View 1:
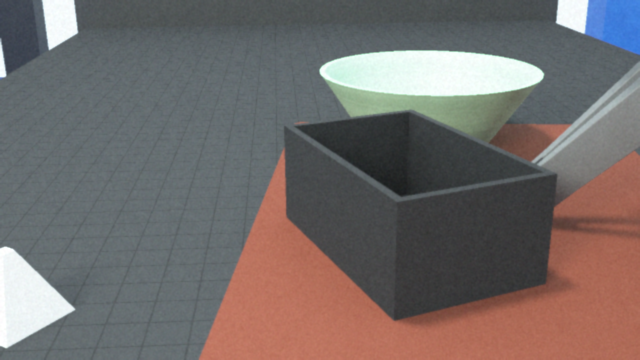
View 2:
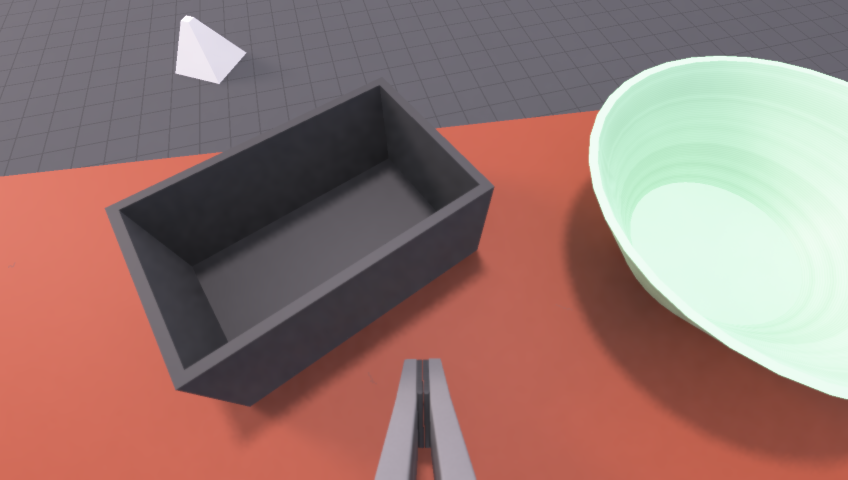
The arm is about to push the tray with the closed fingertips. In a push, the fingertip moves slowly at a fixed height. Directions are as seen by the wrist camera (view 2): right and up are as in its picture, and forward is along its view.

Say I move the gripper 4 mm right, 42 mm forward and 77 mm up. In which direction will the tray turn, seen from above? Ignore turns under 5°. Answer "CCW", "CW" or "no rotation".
CCW
